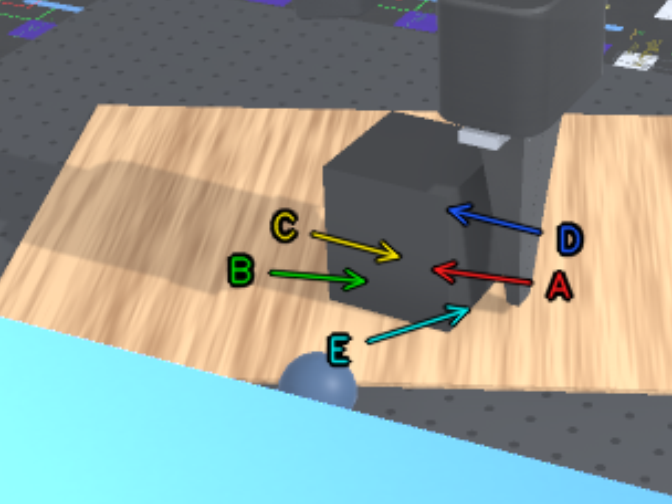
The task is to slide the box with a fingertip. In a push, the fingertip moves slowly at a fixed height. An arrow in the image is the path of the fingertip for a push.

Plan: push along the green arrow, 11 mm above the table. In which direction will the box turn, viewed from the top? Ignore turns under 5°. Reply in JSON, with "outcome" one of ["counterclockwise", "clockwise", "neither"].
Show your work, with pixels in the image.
The push goes from [271, 272] to [363, 281].
In the image, it goes mostly right.
The center of mass is at [419, 219]. Projected to the push's height, it's at [420, 265].
The push's line passes below the center of mass.
Pushing right, below the center of mass, turns it counterclockwise.
Answer: {"outcome": "counterclockwise"}
